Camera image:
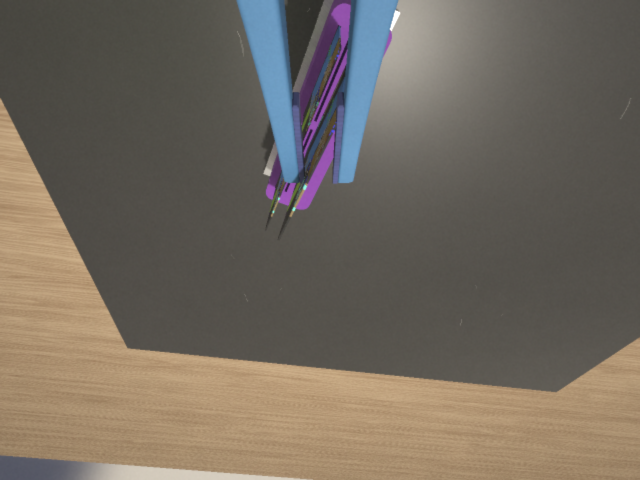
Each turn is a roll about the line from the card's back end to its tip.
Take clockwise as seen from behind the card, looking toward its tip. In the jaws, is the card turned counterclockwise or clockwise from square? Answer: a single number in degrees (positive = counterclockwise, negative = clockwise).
-24.5
